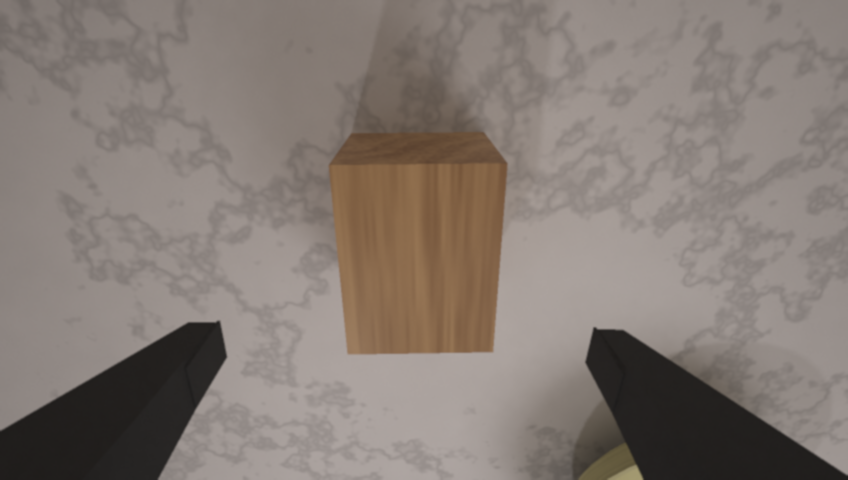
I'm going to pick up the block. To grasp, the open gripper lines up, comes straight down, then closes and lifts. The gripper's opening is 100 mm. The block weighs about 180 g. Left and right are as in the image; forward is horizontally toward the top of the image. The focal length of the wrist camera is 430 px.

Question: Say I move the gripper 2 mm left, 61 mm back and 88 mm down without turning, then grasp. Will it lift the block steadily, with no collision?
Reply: No

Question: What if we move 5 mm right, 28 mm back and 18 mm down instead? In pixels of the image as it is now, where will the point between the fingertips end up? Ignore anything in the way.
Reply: (426, 376)

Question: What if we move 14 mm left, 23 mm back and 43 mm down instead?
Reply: (375, 320)
